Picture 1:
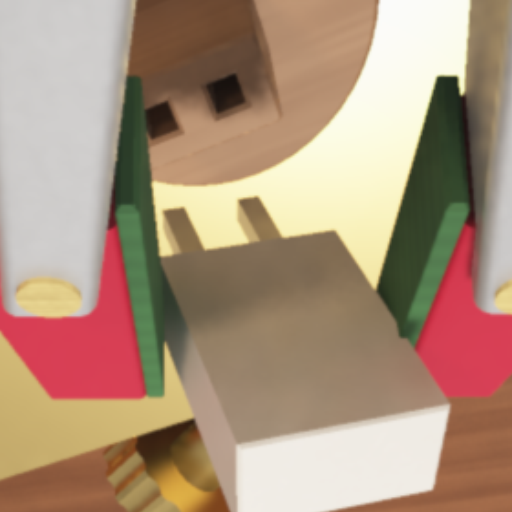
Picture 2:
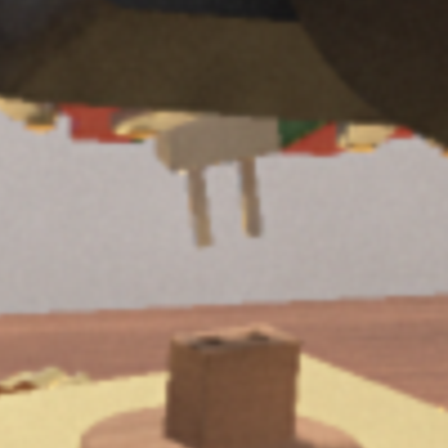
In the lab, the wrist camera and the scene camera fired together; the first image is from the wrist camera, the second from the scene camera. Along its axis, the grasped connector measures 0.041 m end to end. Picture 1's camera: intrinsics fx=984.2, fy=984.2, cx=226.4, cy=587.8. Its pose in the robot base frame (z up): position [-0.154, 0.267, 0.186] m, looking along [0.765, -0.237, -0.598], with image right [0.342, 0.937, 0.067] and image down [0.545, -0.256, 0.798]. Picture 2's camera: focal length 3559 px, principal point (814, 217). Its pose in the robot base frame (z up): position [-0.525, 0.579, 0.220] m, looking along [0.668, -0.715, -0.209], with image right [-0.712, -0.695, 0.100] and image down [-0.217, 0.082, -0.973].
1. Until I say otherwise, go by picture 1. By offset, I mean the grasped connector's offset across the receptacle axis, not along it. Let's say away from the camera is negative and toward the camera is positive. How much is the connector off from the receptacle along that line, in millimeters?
-3.7 mm
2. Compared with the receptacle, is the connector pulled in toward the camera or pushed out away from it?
Pushed out
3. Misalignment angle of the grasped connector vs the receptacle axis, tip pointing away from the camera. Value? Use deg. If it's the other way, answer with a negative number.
+3
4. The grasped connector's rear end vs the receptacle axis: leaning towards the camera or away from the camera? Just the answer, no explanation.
Towards
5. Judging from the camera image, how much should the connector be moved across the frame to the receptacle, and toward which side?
0.9 mm toward the left
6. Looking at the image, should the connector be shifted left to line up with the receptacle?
Yes
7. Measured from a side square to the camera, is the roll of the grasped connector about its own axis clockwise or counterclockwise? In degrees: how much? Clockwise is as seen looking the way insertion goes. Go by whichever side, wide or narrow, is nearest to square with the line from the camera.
Clockwise, 24°
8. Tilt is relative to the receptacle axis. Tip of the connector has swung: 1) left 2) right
1
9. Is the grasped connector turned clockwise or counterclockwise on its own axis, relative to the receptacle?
Clockwise
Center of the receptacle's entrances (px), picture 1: (192, 109)
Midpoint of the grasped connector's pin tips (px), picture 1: (211, 213)
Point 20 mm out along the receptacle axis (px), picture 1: (202, 212)
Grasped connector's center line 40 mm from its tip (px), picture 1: (338, 462)
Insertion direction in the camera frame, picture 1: [-0.07, -0.80, 0.60]
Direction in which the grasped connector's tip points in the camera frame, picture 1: [-0.26, -0.73, 0.63]
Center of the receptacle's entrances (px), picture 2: (236, 336)
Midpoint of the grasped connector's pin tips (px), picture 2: (228, 239)
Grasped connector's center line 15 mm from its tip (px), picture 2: (217, 147)
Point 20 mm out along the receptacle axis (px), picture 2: (244, 210)
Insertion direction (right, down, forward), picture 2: [-0.10, 0.97, 0.21]
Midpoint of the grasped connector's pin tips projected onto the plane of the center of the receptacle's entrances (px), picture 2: (222, 331)
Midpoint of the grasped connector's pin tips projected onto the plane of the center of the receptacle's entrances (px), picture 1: (203, 140)
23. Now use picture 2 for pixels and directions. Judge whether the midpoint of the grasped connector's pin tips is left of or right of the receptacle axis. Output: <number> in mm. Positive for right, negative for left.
-2.2
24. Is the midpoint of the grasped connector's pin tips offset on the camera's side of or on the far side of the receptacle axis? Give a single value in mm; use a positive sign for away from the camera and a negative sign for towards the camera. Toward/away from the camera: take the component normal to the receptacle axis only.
+3.1
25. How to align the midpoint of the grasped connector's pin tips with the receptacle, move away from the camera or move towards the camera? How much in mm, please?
Towards, 3.1 mm
